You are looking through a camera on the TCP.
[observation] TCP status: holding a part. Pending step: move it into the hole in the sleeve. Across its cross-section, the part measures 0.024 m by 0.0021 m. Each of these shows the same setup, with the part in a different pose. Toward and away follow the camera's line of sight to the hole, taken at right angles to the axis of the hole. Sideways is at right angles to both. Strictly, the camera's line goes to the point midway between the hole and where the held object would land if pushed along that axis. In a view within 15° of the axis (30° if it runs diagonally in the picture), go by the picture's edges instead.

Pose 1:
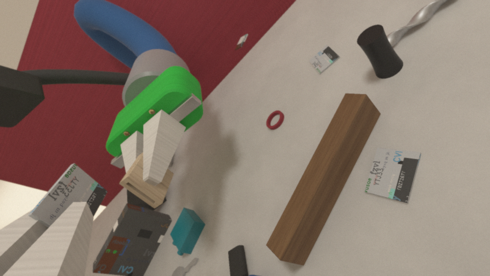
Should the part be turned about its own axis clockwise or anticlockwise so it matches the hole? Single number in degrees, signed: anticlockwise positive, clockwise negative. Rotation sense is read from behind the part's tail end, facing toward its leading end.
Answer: 14
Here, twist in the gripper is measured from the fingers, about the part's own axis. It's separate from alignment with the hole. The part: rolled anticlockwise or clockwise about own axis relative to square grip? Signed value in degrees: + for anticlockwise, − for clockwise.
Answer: 26
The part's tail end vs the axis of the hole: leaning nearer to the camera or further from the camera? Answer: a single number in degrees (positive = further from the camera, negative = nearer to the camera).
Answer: 0
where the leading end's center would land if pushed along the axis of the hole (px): [107, 159]
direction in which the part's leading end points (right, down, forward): [-0.11, -0.54, 0.83]

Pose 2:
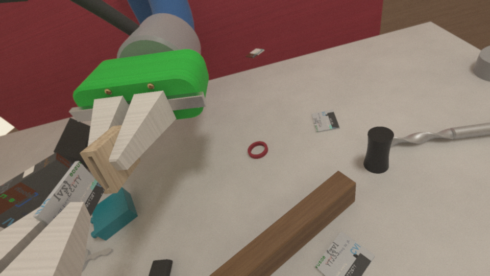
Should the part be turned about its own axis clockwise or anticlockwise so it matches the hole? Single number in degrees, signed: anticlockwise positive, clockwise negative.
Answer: -2
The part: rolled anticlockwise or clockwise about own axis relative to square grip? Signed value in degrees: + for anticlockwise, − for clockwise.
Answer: 13
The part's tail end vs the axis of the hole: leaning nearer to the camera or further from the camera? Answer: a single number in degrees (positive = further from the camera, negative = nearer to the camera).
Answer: 2
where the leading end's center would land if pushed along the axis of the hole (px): [97, 169]
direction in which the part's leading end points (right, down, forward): [-0.08, -0.61, 0.79]
